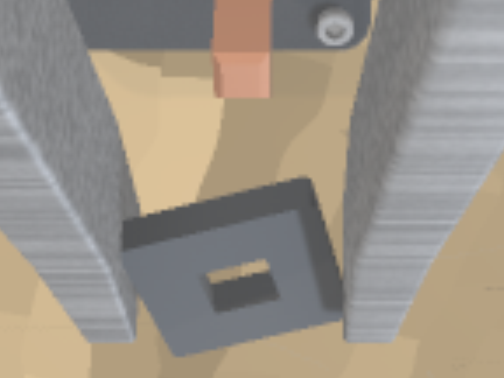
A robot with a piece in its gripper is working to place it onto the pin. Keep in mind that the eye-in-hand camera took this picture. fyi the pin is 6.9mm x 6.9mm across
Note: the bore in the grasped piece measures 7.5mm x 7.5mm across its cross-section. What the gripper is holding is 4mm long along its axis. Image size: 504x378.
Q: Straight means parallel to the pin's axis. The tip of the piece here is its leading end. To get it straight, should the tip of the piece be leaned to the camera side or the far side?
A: Lean it 7° to the far side.
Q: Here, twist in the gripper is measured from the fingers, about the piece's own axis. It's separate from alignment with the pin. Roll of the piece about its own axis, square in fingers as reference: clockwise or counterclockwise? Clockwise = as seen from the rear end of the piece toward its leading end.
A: Counterclockwise
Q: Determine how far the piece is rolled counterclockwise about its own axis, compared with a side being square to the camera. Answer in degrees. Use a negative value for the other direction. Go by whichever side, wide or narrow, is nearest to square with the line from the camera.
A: 10
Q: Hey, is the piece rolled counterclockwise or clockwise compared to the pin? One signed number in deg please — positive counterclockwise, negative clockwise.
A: 12
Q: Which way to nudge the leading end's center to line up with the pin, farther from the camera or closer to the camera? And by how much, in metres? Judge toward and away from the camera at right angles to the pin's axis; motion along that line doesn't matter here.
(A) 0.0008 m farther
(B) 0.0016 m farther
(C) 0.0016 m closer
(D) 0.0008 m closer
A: C
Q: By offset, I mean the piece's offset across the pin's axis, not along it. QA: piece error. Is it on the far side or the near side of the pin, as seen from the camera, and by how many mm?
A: Far side, 1.6 mm
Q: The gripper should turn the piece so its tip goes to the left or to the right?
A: So the tip goes to the right.
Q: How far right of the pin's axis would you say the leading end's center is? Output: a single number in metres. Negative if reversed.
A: 0.0001
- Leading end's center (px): (235, 256)
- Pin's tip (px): (241, 81)
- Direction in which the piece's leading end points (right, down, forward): [-0.13, -0.87, 0.48]
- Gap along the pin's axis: 0.0279 m
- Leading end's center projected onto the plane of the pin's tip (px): (241, 92)
